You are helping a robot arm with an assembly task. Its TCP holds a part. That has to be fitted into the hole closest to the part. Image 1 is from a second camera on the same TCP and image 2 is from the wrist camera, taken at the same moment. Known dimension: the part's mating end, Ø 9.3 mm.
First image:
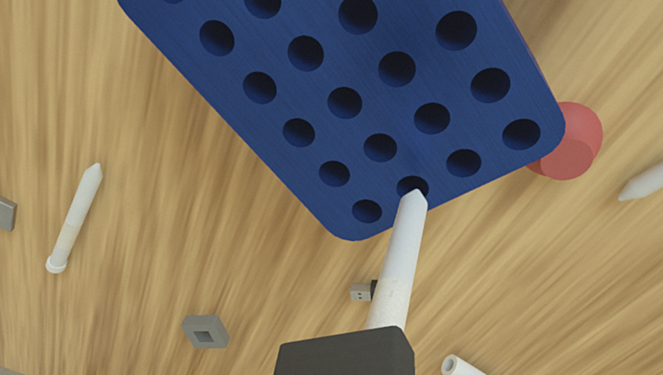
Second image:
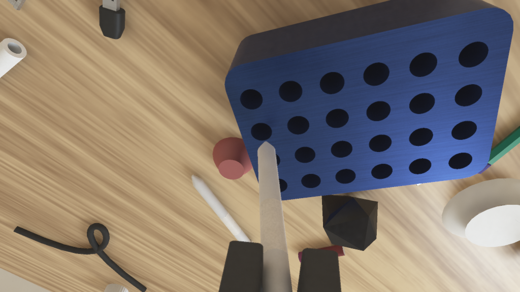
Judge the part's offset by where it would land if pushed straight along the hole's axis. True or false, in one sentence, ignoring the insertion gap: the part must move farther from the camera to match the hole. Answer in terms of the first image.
True, it must move farther from the camera.

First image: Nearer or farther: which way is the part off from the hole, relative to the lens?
Nearer

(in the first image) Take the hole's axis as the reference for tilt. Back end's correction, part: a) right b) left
a

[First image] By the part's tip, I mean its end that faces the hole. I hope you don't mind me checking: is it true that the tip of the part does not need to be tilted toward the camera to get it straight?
No

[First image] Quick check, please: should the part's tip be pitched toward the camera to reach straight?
Yes
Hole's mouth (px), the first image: (412, 188)
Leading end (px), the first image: (416, 191)
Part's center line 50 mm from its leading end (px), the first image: (393, 289)
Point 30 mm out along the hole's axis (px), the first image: (410, 243)
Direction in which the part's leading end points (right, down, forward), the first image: [0.28, -0.51, 0.81]
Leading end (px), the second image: (265, 143)
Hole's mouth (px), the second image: (261, 131)
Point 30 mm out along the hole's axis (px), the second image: (256, 166)
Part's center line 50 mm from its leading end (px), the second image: (270, 206)
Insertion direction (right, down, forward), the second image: [0.09, -0.58, 0.81]
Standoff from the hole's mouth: 7 mm
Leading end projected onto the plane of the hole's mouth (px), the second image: (266, 136)
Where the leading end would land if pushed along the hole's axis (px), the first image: (416, 180)
